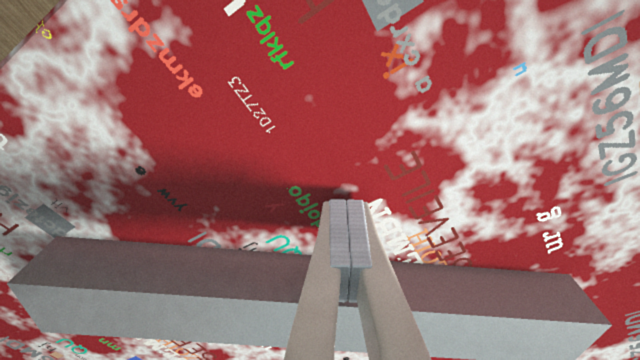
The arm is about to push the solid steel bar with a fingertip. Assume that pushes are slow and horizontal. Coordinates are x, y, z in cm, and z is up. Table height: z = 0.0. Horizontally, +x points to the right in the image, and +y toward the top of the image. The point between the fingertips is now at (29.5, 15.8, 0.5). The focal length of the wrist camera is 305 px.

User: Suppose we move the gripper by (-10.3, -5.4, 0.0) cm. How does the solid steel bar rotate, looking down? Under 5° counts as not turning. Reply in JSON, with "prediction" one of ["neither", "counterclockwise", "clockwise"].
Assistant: {"prediction": "counterclockwise"}
